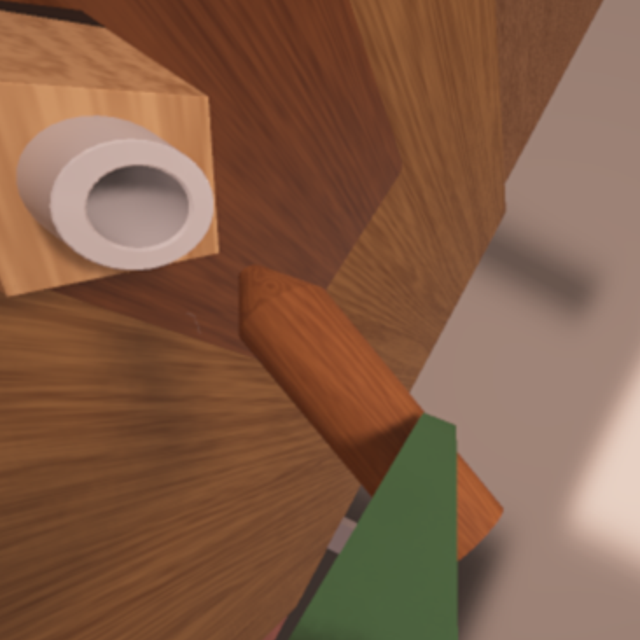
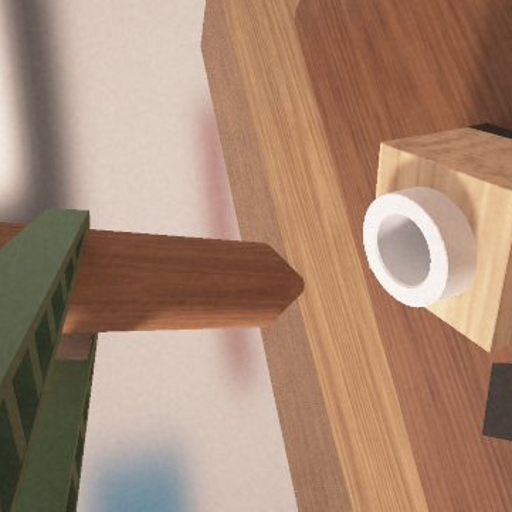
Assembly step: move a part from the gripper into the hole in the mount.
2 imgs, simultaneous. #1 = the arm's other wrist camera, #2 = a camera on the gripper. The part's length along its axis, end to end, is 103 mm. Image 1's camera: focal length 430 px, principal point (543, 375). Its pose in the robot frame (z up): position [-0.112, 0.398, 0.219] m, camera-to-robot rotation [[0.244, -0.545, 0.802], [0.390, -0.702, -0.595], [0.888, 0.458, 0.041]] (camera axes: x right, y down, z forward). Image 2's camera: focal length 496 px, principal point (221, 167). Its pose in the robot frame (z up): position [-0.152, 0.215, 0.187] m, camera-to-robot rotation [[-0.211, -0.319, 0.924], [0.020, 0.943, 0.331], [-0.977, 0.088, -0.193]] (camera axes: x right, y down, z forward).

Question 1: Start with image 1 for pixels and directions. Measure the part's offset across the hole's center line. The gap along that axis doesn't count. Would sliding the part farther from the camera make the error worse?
No
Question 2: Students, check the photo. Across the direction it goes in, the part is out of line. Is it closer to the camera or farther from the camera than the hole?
Closer
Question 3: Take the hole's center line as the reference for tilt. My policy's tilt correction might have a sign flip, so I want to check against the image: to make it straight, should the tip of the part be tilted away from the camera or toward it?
The tip should be tilted away from the camera.
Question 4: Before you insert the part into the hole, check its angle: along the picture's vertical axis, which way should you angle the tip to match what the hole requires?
Down
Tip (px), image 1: (250, 272)
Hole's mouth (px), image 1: (144, 210)
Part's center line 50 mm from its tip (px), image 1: (358, 403)
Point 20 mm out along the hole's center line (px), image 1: (189, 243)
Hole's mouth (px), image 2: (400, 249)
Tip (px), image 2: (297, 285)
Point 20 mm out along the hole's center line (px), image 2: (356, 261)
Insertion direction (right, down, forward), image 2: [0.91, -0.15, 0.38]
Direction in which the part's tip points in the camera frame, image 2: [0.85, 0.14, 0.51]
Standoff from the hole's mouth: 43.6 mm
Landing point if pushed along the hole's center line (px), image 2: (396, 257)
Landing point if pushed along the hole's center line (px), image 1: (147, 198)
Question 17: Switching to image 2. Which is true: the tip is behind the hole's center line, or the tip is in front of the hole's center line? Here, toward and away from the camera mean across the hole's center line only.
Behind
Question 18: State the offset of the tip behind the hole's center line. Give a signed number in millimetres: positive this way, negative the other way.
+3.5
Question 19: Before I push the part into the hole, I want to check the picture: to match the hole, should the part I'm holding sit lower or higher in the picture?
higher
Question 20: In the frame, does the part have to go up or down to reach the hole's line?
It has to go up in the frame.
